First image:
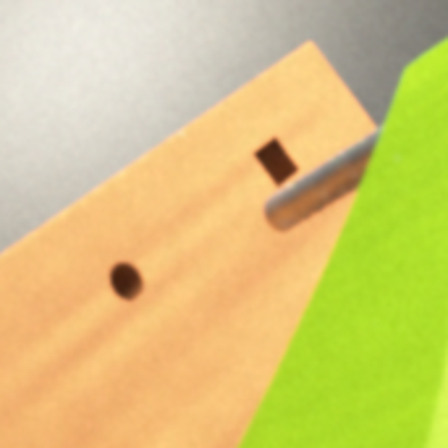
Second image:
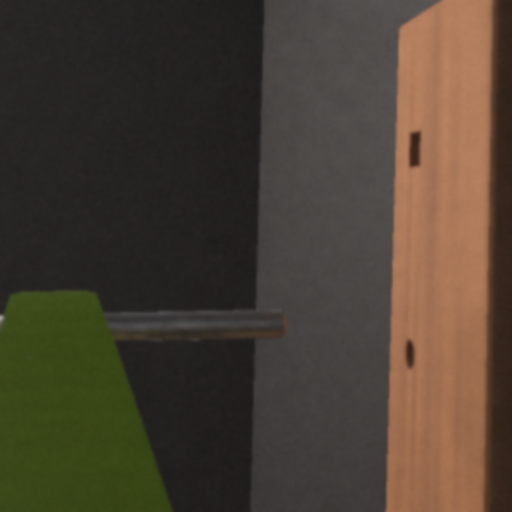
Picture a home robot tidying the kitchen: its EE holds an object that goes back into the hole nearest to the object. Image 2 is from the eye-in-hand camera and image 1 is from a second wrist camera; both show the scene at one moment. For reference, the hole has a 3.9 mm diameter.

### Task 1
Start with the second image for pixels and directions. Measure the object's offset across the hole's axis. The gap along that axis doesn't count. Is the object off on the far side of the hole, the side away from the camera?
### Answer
No

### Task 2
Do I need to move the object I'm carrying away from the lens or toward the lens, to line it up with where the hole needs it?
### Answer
I need to move it away from the lens.

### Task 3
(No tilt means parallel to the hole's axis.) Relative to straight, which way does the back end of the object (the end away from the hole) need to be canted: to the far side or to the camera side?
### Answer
Far side

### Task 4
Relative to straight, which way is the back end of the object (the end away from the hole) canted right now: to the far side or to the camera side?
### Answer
Camera side

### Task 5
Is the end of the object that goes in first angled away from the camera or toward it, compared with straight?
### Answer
away

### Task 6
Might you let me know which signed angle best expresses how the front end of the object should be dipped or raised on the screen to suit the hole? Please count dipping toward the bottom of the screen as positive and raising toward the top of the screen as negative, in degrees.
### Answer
+5°

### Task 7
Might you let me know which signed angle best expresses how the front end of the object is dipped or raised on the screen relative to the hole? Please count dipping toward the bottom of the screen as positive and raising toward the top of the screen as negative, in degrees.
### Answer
-5°

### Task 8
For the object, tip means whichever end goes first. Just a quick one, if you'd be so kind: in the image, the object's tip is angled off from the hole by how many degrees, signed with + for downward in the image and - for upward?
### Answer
-5°

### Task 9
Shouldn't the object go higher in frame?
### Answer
No
